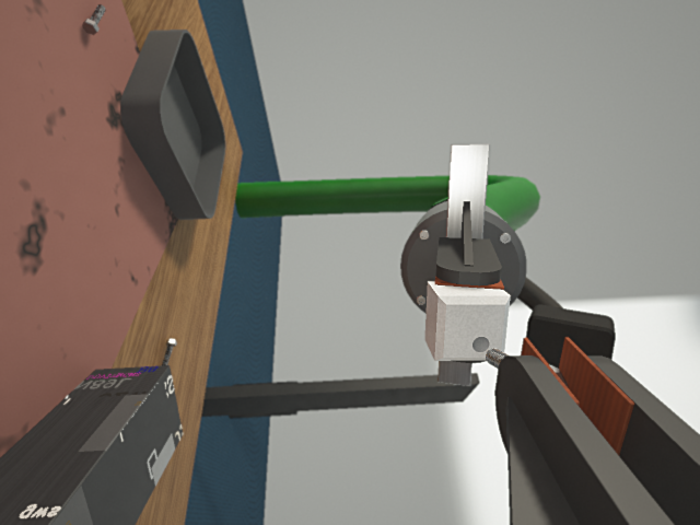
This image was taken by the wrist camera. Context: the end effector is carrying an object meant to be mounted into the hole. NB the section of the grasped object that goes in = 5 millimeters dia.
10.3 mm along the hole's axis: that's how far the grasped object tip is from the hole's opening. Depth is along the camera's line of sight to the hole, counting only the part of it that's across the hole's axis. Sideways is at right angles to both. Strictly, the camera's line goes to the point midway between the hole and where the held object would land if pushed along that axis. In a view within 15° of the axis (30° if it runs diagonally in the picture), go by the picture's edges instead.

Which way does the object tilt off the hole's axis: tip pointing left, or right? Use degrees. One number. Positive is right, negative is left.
-11
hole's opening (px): [480, 344]
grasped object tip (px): [493, 356]
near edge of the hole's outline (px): [476, 338]
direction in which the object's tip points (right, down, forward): [-0.07, 0.00, 1.00]
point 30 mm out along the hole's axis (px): [524, 400]
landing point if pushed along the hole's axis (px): [481, 341]
